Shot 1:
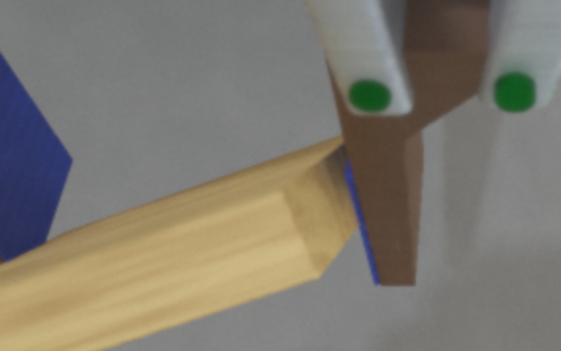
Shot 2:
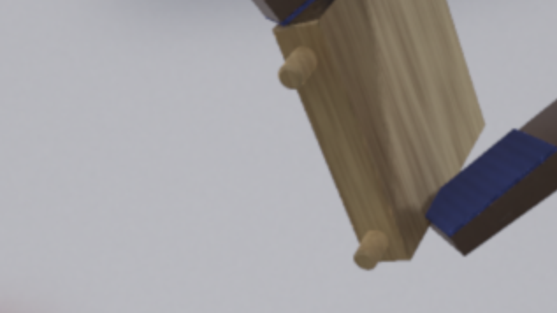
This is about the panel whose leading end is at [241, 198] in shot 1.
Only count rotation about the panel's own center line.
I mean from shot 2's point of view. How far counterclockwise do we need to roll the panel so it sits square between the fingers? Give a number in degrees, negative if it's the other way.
19

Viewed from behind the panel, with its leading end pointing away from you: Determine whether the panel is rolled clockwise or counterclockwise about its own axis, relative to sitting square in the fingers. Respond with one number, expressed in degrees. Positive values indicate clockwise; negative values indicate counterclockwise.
-19

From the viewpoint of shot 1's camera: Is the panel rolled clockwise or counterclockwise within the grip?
counterclockwise
